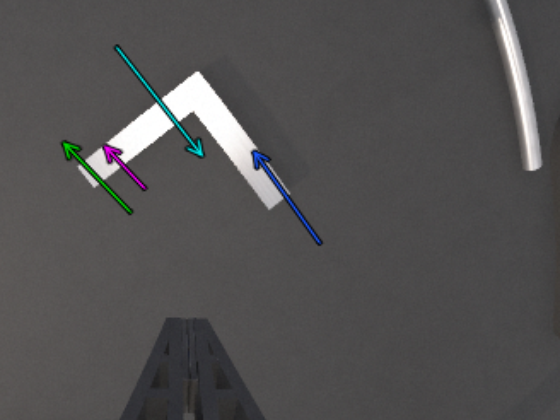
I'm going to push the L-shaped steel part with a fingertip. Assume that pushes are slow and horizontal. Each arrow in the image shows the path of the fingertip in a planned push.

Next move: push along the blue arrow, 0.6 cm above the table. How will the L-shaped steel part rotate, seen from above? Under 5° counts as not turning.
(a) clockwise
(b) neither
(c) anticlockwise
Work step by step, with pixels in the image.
The push goes from (319, 243) to (254, 152).
In the image, it goes mostly up.
The center of mass is at (189, 139).
The push's line passes right of the center of mass.
Pushing up, right of the center of mass, turns it counterclockwise.
Answer: c
